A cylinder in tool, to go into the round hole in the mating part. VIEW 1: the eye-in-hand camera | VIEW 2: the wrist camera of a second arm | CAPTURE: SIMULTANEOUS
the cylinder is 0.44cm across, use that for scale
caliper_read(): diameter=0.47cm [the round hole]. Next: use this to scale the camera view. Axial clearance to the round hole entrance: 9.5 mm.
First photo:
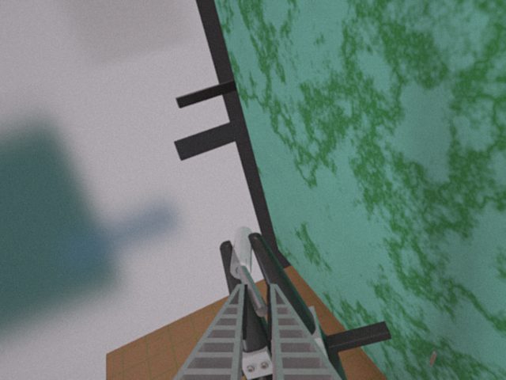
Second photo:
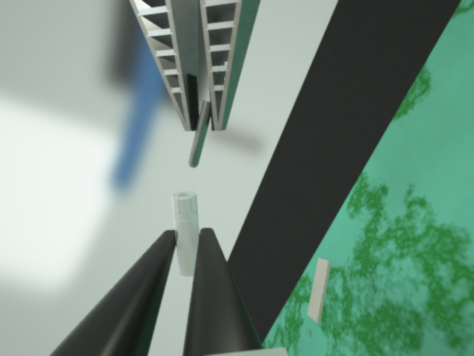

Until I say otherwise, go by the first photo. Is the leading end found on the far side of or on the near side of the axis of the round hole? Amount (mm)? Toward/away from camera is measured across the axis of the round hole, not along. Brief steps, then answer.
The first photo: leading end at [240, 267], round hole at [240, 270]
The second photo: leading end at [192, 167], round hole at [184, 194]
Let g be the gap along the axis, d the offset away from the first photo's camera, and s the offset to the right in the first photo
s ≈ -0.1 mm
In the first photo it looks -1.2 mm out along the axis: 0.57 g + 0.82 d = -1.2
In the second photo it looks 11.1 mm out along the axis: 0.95 g - 0.26 d - 0.16 s = 11.1
Solving: g = 9.5 mm, d = -8.0 mm
So: 8.0 mm to the near side

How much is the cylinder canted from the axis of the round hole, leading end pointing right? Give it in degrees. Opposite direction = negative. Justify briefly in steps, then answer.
Leading end at [240, 267]
20 mm back along its center line: [255, 297]
If it were straight, that would be at [238, 299]
The difference has a component of 17.4 px right
At about 2.69 px/mm, that's 17.4 / 2.69 = 6.5 mm
Its rear end leans asin(6.5 / 20) = 19° that way, so its leading end points left
So: -19

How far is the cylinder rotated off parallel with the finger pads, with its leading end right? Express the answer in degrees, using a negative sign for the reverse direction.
-19
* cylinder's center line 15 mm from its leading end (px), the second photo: [200, 133]
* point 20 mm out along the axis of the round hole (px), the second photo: [180, 144]
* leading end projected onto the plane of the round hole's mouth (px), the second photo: [193, 188]
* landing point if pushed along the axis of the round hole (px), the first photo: [241, 255]

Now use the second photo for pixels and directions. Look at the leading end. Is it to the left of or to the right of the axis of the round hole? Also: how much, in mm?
4.0 mm right

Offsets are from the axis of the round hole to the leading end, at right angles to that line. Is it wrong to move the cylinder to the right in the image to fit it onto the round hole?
Yes
